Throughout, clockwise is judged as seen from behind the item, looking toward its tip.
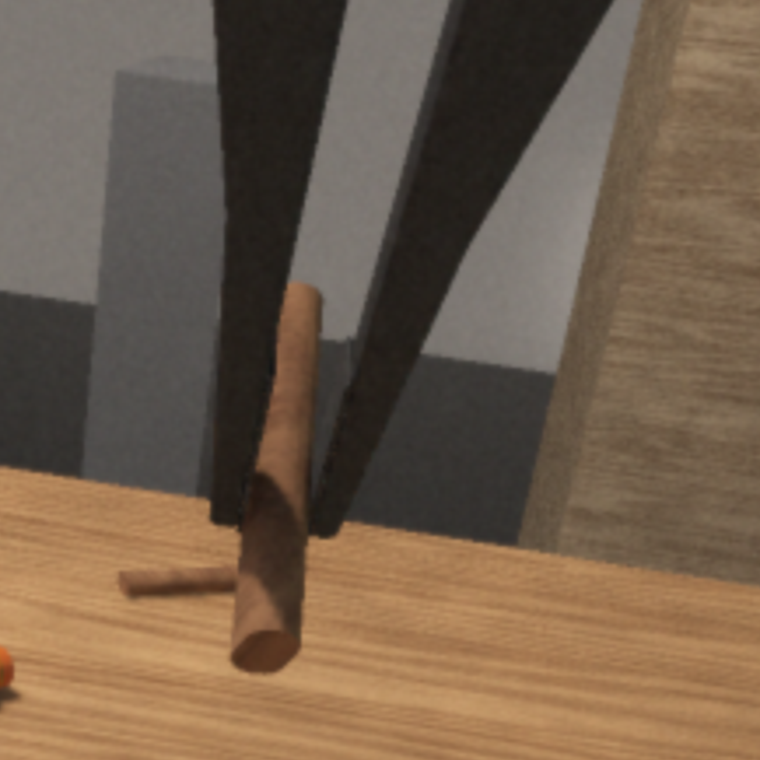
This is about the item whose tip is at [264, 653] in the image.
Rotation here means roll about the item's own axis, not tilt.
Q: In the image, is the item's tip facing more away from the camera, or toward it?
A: Toward
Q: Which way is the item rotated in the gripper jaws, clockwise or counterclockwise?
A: Counterclockwise
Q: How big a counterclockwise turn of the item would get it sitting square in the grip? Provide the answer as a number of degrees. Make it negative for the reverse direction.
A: -16.4
